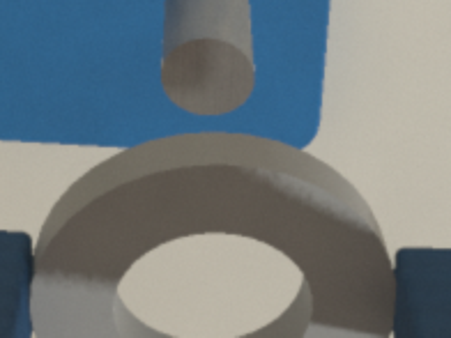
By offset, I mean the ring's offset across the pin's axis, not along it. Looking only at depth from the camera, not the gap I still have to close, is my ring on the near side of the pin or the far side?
It's on the far side.
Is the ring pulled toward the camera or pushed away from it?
pushed
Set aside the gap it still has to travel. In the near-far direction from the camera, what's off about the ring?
It's too far from the camera.
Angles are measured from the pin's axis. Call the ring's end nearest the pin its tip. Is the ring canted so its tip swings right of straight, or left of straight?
Left
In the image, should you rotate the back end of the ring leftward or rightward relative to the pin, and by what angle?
Leftward, 5°
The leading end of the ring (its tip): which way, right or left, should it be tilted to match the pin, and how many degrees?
Right, 5°
